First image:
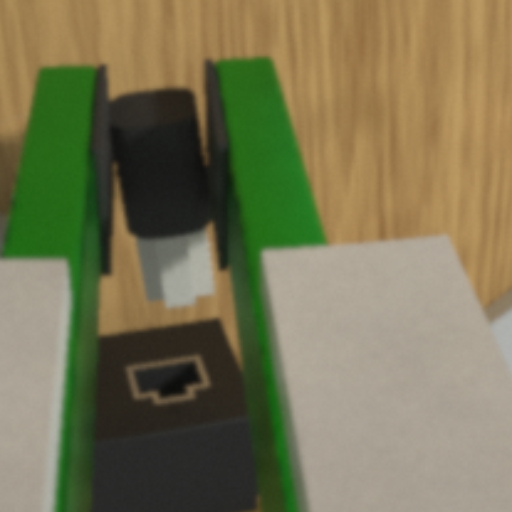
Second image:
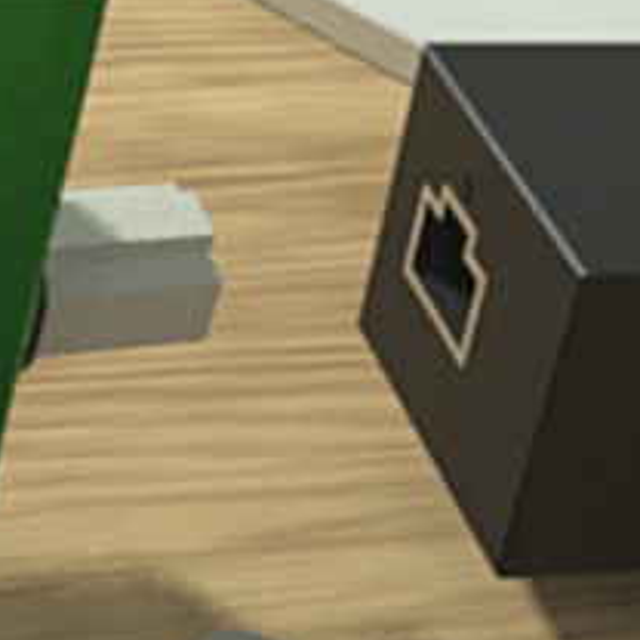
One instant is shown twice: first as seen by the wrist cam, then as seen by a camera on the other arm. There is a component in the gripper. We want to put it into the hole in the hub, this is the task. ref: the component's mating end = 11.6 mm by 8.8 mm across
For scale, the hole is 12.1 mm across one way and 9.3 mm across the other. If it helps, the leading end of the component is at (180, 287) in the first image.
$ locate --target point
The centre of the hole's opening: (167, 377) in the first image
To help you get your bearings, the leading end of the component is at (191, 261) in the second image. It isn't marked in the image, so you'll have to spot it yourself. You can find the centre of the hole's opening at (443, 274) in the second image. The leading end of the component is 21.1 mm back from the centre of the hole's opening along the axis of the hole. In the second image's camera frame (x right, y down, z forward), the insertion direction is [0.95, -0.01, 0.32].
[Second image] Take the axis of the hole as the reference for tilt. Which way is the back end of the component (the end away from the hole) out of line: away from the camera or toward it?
Toward it
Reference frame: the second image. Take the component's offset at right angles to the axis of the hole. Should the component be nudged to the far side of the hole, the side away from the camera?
No
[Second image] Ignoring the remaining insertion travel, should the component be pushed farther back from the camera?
No.
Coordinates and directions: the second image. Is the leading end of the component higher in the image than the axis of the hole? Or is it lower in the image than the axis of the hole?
higher
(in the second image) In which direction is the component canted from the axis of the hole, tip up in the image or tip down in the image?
up
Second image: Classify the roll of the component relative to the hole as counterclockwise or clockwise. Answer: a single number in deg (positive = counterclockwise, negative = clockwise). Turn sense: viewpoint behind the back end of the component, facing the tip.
-10
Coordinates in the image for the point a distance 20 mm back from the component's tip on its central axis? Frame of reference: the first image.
(165, 193)
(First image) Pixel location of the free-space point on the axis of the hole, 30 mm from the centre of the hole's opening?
(161, 249)
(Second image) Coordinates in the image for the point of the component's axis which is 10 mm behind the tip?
(76, 271)
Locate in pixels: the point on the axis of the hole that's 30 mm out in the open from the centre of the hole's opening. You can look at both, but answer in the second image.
(95, 284)
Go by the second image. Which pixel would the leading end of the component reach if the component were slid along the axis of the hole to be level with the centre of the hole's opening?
(431, 254)
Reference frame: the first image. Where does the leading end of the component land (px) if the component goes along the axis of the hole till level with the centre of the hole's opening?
(183, 374)
